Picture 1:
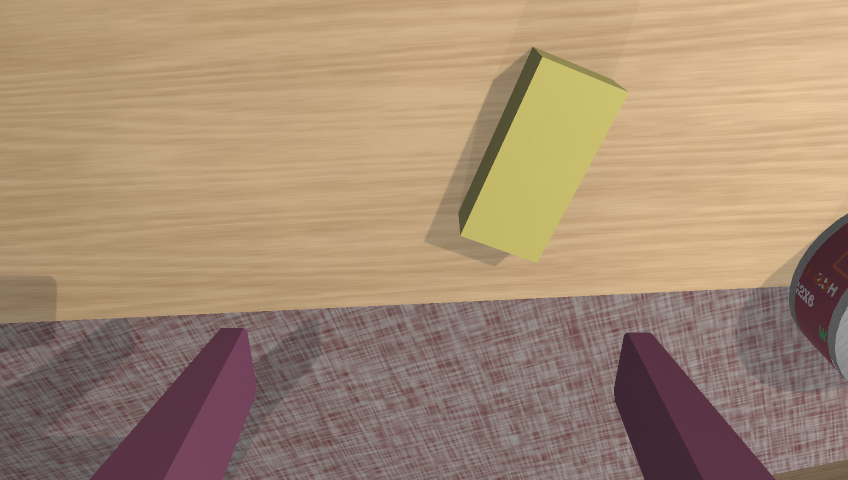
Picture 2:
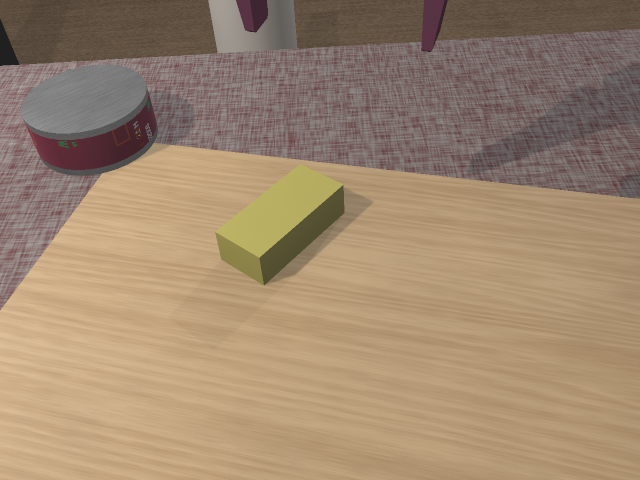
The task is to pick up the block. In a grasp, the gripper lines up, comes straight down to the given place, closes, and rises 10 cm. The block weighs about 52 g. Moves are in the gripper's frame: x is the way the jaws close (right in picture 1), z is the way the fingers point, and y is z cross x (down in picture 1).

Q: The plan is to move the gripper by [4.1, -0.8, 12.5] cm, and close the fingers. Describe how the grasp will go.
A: It's held firmly, and lifts cleanly.
